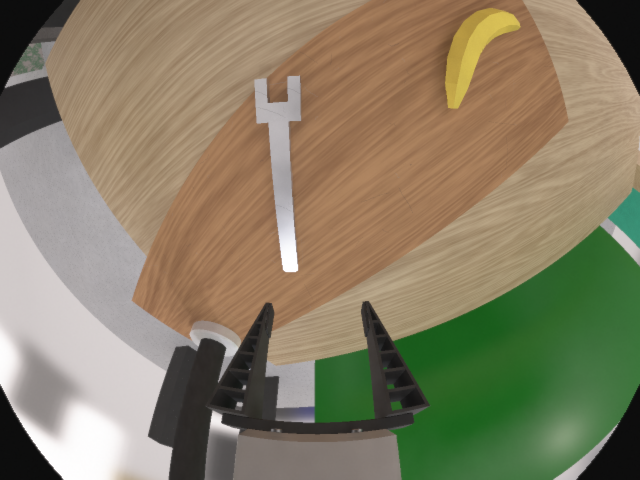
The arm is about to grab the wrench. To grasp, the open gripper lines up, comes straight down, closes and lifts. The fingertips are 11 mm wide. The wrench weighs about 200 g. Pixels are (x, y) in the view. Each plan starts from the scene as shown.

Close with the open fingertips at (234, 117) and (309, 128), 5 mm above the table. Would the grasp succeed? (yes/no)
yes

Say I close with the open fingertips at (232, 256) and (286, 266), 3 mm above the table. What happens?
A finger hits the wrench on the way in.

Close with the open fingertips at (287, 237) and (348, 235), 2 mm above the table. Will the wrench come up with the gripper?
No.

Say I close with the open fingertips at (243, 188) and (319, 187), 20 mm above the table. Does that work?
No.

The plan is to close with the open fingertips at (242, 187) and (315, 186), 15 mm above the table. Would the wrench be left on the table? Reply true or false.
true
